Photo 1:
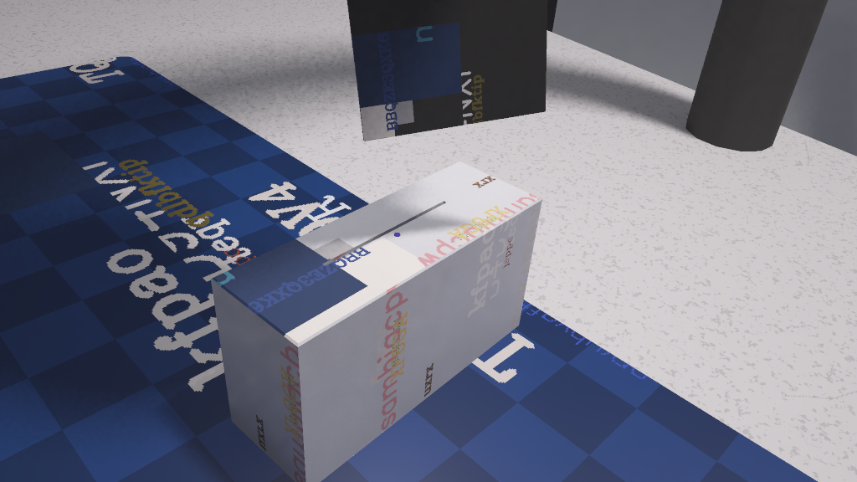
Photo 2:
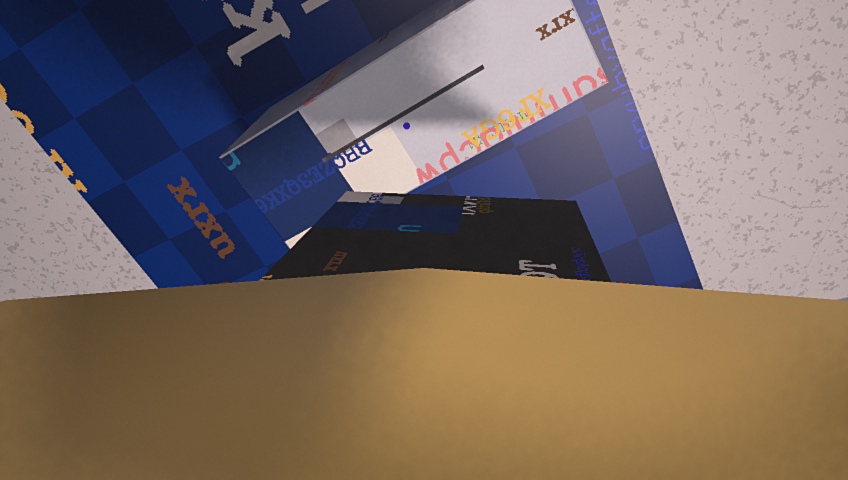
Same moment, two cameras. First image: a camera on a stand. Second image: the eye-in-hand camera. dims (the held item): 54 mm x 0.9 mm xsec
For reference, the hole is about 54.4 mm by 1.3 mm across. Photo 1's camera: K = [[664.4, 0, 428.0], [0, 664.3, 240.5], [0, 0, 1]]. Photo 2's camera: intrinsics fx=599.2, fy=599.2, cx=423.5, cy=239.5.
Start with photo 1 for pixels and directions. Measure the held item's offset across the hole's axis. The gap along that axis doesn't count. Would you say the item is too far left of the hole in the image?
No

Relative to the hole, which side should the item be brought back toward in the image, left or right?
Left

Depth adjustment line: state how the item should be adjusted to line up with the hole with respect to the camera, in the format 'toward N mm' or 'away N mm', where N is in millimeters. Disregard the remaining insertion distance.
away 3.4 mm

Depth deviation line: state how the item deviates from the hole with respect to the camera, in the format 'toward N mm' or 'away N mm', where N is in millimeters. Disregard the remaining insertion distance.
toward 3.4 mm

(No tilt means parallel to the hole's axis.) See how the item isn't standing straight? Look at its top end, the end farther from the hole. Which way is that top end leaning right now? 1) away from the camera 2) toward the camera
1

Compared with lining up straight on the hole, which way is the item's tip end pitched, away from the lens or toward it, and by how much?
Toward the lens, 5°

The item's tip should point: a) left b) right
a

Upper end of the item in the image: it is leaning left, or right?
left

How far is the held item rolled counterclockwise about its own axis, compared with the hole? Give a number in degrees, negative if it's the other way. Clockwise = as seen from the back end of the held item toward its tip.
-31

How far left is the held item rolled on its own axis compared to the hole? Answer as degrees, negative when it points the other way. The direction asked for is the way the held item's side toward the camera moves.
31

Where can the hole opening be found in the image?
(389, 230)

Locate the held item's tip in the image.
(457, 125)

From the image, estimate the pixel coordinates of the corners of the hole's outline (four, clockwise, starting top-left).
(324, 262), (441, 201), (444, 203), (327, 264)

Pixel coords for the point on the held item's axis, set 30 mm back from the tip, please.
(452, 15)

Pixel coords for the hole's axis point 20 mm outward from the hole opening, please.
(391, 175)

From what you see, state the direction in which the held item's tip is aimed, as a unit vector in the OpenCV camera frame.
[0.07, 0.88, 0.47]

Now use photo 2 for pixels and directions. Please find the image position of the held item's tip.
(458, 197)

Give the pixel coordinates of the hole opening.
(400, 115)

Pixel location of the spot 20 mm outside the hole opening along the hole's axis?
(395, 136)

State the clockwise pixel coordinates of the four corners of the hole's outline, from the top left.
(324, 157), (479, 66), (481, 70), (327, 161)

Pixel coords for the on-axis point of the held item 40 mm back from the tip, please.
(443, 257)

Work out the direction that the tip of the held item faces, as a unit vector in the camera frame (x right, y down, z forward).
[0.12, -0.33, 0.94]

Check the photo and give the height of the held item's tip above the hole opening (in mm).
39.0 mm

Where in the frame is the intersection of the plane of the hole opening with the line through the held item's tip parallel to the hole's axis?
(455, 146)

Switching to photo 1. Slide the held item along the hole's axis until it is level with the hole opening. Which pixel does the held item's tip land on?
(446, 240)

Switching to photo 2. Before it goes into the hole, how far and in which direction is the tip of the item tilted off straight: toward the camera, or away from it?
7° away from the camera
